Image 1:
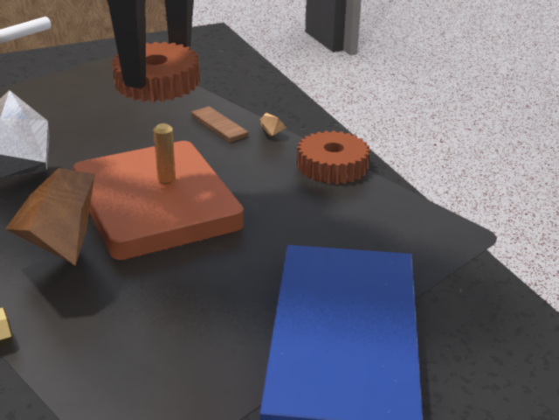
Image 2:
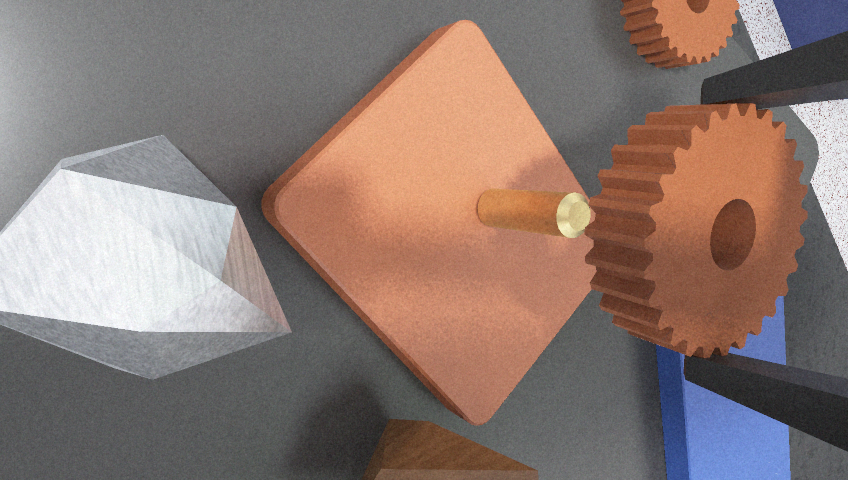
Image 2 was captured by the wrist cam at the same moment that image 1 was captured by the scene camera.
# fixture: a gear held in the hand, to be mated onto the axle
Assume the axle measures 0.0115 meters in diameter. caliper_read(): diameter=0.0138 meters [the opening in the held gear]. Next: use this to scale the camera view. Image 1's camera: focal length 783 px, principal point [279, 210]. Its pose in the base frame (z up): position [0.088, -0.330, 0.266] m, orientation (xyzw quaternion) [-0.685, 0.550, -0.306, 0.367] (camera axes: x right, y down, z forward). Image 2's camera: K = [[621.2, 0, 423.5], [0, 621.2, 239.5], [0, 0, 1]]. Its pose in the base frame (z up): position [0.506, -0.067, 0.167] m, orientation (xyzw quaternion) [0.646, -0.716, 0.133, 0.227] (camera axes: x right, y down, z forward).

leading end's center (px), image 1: [157, 82]
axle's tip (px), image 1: [162, 126]
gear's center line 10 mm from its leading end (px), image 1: [156, 66]
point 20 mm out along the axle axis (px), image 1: [160, 95]
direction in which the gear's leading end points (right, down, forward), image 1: [0.00, 0.81, 0.59]
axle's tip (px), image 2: [579, 216]
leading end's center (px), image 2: [671, 224]
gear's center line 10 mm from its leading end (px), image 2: [713, 231]
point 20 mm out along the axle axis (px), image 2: [643, 222]
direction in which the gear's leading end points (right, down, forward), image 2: [-0.50, -0.16, 0.85]
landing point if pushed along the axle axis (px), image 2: [575, 215]
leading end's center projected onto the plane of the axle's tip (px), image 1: [161, 125]
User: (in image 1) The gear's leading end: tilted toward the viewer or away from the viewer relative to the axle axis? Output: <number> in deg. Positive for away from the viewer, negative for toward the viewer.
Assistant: 3
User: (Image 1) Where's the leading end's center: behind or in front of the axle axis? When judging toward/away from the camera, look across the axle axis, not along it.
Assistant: behind
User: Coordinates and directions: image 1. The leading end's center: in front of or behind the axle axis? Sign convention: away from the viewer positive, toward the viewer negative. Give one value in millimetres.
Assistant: 1
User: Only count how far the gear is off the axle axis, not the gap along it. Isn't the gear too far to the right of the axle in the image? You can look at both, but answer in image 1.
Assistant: No
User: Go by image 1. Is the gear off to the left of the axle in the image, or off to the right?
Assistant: It's off to the left.
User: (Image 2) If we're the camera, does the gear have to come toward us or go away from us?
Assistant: away from us
